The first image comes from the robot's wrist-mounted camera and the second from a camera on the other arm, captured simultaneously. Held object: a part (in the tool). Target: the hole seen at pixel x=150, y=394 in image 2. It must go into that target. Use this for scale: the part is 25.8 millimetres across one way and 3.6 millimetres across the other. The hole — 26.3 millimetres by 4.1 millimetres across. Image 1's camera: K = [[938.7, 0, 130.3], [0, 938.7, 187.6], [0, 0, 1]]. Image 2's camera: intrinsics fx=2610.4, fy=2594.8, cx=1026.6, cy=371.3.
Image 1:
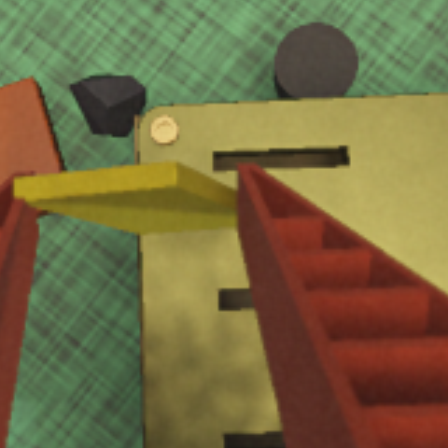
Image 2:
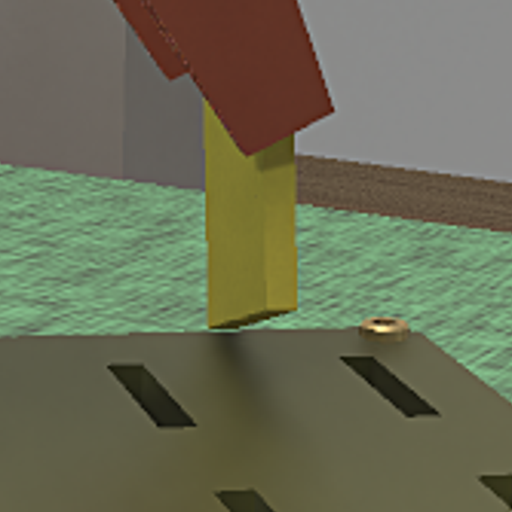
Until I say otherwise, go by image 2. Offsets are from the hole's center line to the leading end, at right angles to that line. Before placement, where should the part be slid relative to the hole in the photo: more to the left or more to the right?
It should be slid more to the left.

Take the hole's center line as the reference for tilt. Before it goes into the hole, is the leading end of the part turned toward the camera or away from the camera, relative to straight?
toward

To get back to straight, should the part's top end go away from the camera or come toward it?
Toward

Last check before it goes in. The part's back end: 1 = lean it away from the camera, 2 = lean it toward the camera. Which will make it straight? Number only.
2

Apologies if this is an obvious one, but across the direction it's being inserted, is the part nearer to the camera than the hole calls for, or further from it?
further

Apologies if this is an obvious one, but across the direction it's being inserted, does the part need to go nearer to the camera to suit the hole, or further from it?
nearer

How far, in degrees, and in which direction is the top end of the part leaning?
2° to the left

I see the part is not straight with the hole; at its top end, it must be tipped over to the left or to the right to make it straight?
It must be tipped to the right.

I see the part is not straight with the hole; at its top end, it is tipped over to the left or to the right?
It is tipped to the left.
